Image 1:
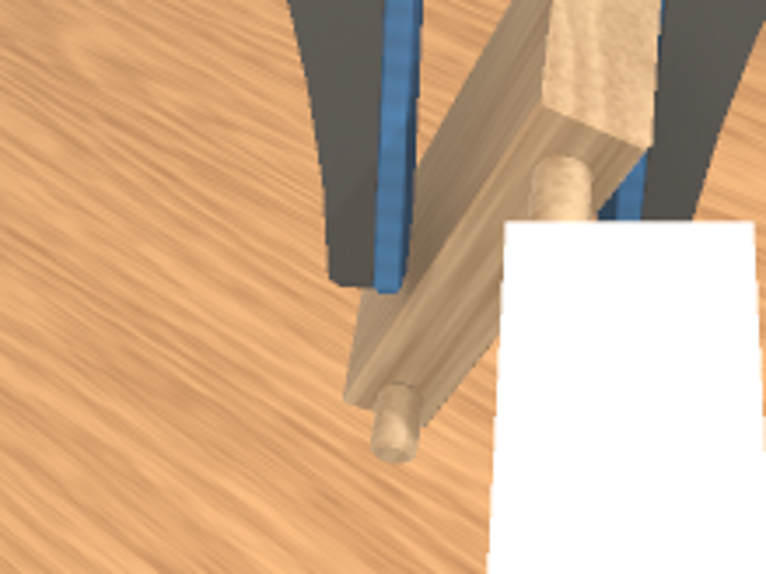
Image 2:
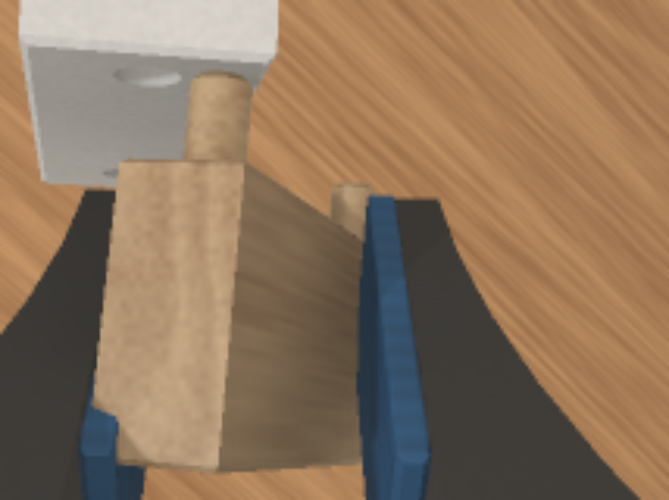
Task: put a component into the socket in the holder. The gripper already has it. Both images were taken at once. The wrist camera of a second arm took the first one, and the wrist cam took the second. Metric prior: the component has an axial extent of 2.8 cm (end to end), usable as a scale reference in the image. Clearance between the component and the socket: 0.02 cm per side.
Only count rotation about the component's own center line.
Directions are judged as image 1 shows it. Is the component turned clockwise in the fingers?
yes

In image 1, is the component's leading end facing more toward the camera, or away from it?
toward

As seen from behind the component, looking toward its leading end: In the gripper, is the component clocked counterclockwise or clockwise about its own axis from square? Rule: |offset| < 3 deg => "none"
counterclockwise

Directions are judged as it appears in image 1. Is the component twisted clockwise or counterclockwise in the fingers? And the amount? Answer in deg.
20 deg clockwise

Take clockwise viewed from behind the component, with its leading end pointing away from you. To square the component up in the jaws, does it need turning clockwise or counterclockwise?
clockwise
